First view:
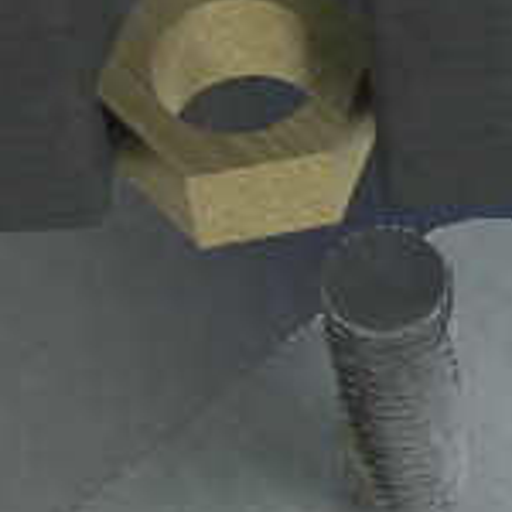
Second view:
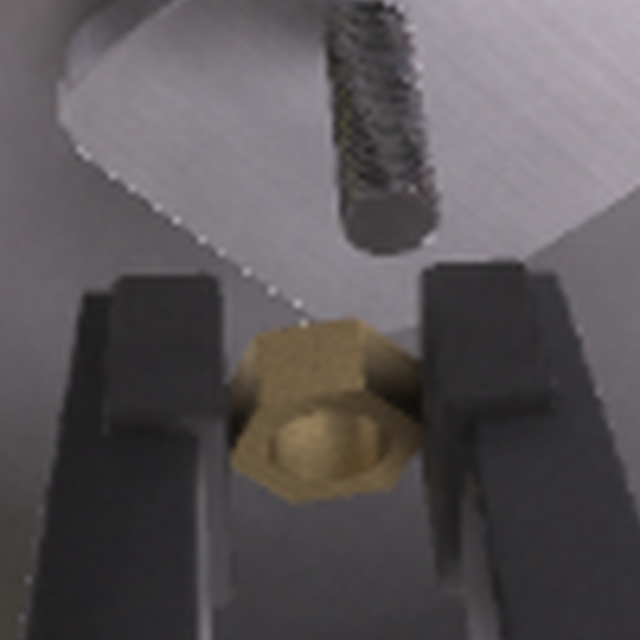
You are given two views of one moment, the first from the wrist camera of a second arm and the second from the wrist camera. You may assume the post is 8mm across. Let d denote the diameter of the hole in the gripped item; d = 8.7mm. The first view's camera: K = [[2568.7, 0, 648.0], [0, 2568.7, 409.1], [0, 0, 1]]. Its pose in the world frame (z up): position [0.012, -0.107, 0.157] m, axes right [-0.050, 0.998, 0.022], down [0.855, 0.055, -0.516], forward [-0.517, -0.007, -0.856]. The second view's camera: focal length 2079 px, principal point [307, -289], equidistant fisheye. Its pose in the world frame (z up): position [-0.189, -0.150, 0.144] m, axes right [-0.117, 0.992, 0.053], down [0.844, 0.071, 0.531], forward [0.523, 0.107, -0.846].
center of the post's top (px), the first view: [384, 278]
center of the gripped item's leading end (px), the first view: [249, 140]
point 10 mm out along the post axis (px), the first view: [373, 177]
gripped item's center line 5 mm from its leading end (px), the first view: [239, 85]
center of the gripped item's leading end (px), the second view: [321, 374]
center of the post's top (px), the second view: [390, 225]
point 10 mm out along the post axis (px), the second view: [401, 319]
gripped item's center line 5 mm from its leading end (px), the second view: [326, 428]
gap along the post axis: 14.5 mm
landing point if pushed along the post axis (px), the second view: [310, 233]
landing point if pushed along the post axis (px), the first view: [276, 291]
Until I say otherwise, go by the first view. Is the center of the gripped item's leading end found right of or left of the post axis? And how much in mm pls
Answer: left, 6.3 mm
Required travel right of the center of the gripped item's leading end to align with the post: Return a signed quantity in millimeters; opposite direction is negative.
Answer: 6.3
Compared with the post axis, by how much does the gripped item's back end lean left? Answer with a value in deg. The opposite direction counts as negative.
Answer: 0
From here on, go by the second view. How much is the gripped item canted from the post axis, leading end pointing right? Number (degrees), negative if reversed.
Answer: 0
